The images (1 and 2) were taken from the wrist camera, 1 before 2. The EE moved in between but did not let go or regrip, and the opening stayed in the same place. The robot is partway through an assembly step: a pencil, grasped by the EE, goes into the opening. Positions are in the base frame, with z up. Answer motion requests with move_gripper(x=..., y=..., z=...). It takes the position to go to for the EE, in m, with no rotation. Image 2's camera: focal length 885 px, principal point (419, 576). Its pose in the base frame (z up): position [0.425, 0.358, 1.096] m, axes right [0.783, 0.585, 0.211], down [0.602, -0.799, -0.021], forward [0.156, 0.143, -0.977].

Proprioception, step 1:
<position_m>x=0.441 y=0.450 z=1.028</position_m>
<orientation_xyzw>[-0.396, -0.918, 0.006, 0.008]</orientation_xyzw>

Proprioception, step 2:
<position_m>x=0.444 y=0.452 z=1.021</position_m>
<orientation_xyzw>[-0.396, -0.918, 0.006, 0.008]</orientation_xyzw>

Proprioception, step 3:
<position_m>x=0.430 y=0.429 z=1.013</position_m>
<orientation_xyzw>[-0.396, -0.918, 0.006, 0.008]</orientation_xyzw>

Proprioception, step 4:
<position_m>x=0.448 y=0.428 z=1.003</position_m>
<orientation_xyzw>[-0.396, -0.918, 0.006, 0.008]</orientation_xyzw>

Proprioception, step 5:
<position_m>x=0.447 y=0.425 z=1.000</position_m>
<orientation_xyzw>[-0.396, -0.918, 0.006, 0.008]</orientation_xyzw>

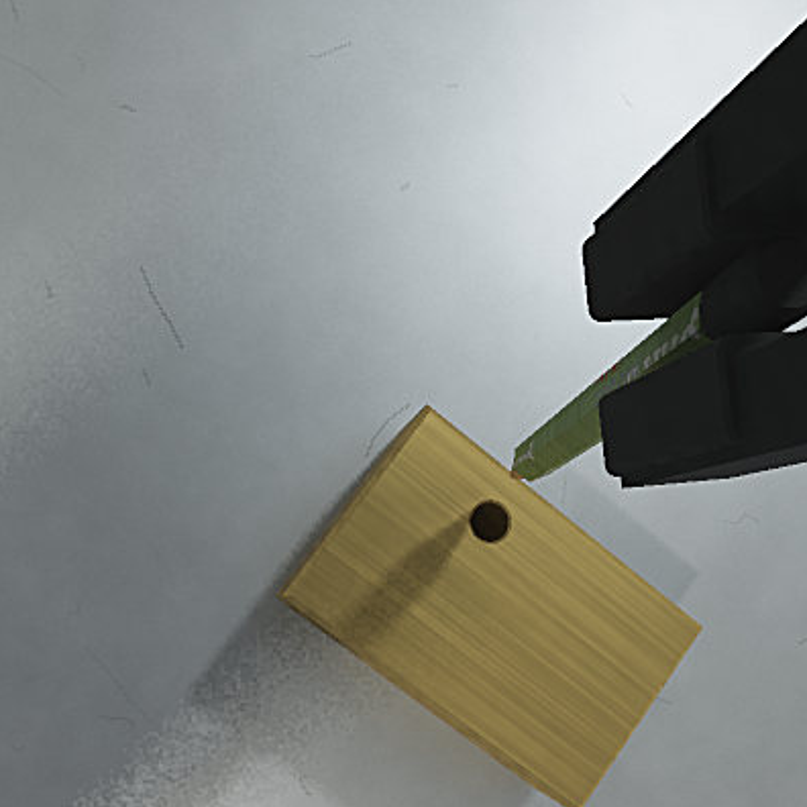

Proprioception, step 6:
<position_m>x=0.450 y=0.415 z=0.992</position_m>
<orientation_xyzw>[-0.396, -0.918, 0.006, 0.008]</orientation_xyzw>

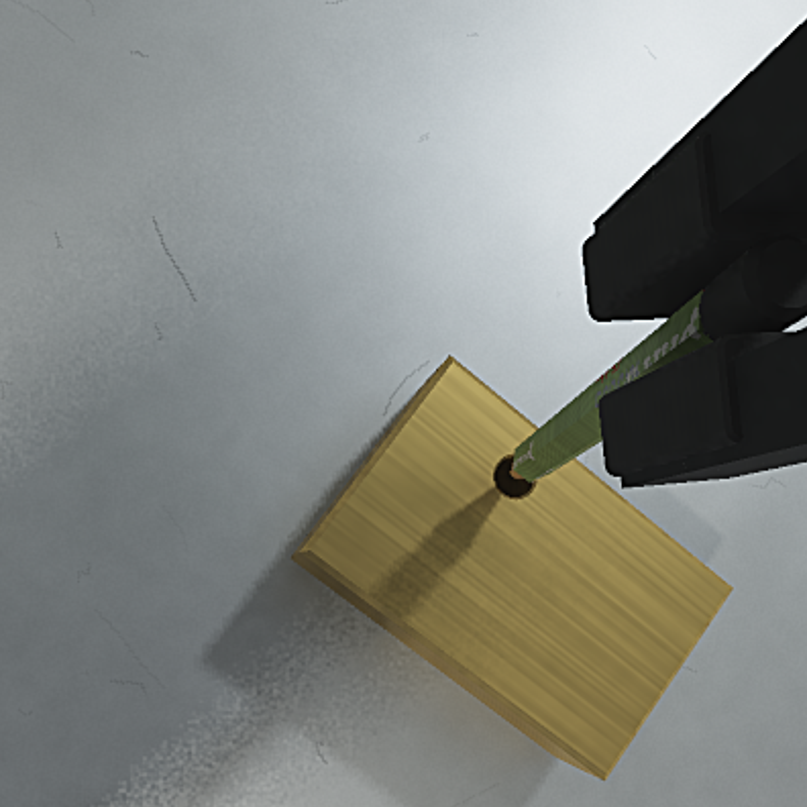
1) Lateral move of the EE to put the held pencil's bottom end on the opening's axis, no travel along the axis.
move_gripper(x=0.451, y=0.415, z=0.992)

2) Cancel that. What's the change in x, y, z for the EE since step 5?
x=0.003 y=-0.010 z=-0.008

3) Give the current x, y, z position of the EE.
x=0.450 y=0.415 z=0.992
